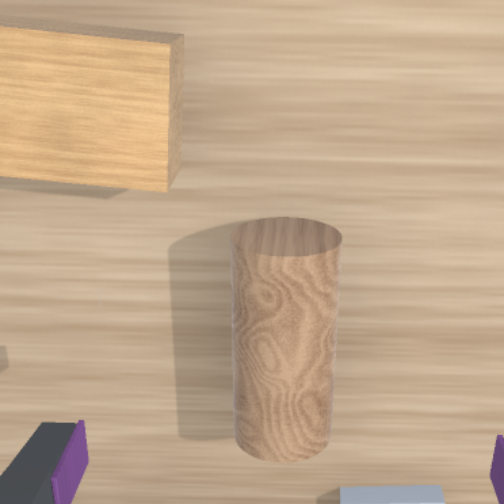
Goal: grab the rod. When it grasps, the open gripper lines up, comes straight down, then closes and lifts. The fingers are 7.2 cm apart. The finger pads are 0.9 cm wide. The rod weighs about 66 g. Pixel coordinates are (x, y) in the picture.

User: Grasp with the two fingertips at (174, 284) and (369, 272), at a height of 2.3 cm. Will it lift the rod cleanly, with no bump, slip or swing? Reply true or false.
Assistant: true
